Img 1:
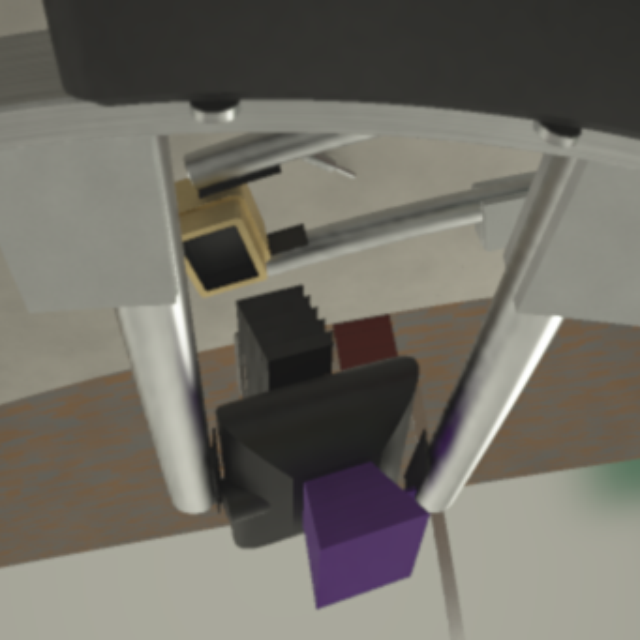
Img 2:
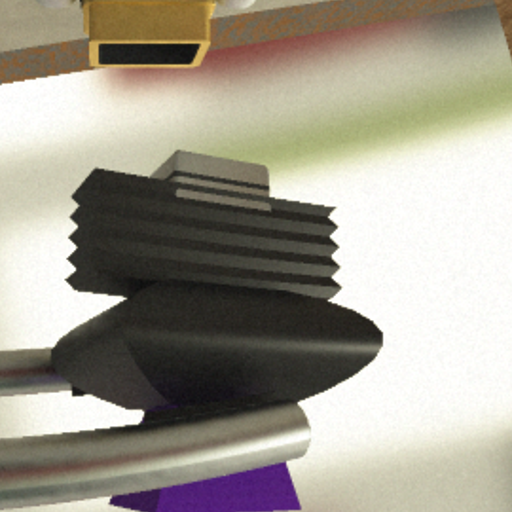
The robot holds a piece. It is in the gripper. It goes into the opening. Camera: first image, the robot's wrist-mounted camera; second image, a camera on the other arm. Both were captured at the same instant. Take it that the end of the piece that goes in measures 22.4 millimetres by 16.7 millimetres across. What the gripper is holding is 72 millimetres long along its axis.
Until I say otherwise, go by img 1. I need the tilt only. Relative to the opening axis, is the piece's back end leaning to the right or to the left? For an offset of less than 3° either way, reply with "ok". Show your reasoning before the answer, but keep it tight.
Tip at [263, 352]
50 mm back along its center line: [333, 490]
If it were straight, that would be at [284, 514]
The difference has a component of 50.4 px to the right
At about 4.12 px/mm, that's 50.4 / 4.12 = 12.2 mm
Its back end leans asin(12.2 / 50) = 14° that way, so its tip points to the left
=> Right
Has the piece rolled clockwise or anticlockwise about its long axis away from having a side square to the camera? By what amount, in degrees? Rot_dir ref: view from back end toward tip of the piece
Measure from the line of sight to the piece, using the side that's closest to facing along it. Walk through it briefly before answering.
Across its tip, its midline runs from [236, 360] to [290, 345]
Square to the camera, that would run from [237, 365] to [288, 340]
So it's rolled about 17° clockwise
=> Clockwise, 17°
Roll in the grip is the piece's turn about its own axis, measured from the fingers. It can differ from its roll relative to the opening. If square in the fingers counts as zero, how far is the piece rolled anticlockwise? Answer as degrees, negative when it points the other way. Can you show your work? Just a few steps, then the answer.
Across its tip, its midline runs from [236, 360] to [290, 345]
Square in the fingers, that would run from [236, 359] to [290, 346]
So it's rolled about 2° anticlockwise
=> 2
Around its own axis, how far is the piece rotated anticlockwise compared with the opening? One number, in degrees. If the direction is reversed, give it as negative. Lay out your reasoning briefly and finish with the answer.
Across its tip, its midline runs from [236, 360] to [290, 345]
Matched to the opening, that would run from [237, 365] to [288, 340]
So it's rolled about 17° clockwise
=> -17
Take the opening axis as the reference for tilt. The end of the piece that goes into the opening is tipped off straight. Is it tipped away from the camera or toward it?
away
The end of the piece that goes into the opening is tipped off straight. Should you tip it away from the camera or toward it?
toward
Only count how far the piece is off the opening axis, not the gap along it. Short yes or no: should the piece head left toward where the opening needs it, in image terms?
Yes
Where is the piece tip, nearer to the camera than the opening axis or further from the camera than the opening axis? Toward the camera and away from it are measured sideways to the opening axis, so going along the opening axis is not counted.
Further
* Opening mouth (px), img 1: [220, 259]
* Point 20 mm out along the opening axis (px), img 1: [224, 309]
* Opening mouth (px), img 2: [147, 54]
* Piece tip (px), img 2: [207, 171]
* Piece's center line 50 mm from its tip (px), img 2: [205, 402]
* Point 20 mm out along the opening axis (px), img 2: [149, 138]
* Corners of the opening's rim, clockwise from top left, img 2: [98, 43], [201, 43], [191, 64], [98, 64]
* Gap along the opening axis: 28.6 mm
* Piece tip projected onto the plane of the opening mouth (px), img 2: [202, 46]
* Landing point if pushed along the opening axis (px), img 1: [253, 280]
